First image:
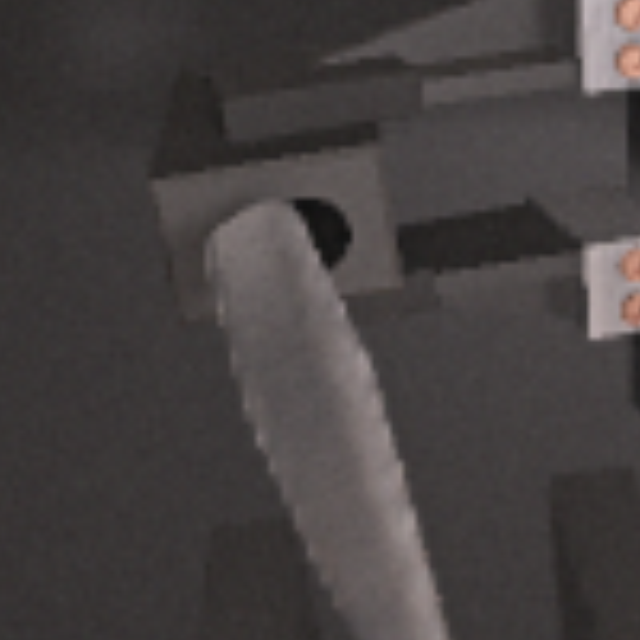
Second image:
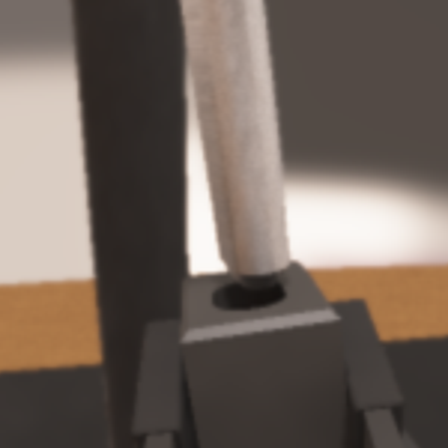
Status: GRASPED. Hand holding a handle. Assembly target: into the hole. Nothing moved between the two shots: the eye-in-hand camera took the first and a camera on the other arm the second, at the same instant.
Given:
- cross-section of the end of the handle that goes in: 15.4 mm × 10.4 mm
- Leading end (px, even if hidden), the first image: (251, 234)
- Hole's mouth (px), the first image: (293, 239)
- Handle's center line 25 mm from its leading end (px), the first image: (274, 297)
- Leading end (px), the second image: (256, 278)
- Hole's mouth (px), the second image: (248, 294)
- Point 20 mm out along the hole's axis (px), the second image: (232, 176)
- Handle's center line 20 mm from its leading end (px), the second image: (242, 169)
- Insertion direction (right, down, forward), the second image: [0.13, 0.93, 0.35]
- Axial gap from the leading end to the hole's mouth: 0.8 mm
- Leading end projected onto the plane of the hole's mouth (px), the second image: (257, 283)
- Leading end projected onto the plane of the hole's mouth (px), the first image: (251, 233)
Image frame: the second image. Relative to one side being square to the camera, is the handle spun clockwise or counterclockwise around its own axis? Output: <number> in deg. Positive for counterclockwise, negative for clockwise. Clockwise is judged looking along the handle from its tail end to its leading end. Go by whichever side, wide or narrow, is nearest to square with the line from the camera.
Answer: 25
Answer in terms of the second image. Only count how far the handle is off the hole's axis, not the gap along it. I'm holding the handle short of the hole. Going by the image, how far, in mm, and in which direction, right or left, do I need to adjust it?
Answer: 1.7 mm, left
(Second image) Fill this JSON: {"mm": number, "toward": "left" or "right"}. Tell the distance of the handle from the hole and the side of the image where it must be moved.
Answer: {"mm": 1.7, "toward": "left"}
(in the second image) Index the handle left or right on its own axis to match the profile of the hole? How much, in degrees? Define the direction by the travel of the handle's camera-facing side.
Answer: 21° left
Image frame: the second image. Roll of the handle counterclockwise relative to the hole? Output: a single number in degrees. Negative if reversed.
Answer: 21
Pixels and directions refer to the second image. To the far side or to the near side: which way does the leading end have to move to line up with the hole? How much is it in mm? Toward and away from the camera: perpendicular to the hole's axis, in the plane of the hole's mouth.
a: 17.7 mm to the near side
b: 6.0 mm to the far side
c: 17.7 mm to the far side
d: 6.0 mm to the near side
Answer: d
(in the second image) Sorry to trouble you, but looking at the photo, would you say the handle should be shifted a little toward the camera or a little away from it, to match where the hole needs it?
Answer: toward
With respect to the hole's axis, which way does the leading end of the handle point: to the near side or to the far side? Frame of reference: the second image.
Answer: Far side
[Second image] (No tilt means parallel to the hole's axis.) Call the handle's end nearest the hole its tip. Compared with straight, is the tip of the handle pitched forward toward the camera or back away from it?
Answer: The tip is pitched back away from the camera.
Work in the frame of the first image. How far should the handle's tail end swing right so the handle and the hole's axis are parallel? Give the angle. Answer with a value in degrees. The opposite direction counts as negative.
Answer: -8
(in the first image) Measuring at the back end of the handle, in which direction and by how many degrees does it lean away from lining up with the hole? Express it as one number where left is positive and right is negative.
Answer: -8°
